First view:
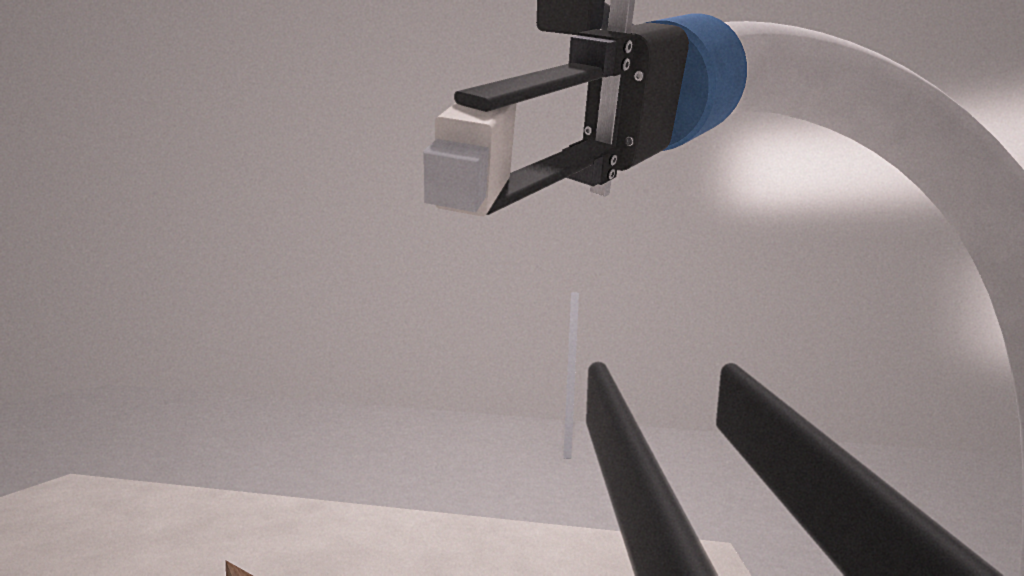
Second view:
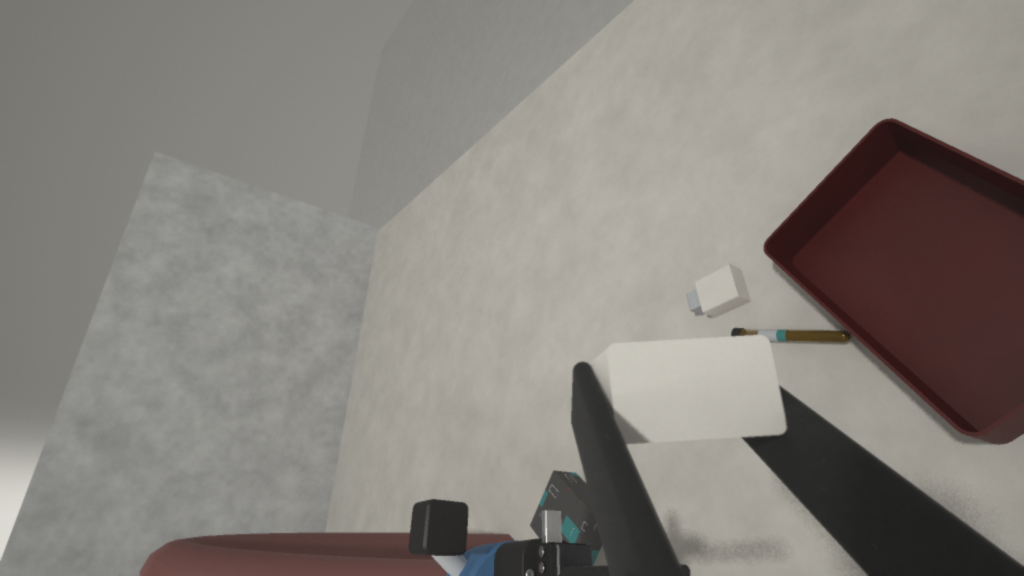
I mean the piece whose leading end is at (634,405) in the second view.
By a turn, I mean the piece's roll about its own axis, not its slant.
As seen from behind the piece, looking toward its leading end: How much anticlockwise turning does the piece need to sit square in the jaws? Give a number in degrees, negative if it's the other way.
-4

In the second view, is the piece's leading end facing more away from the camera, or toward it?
away

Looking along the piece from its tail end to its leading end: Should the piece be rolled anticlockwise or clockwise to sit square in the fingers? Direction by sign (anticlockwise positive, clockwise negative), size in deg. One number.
-4

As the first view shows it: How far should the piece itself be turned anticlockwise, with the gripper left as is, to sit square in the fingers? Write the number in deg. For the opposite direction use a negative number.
4

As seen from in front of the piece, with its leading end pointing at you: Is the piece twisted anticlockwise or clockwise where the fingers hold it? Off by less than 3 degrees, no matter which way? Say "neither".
clockwise
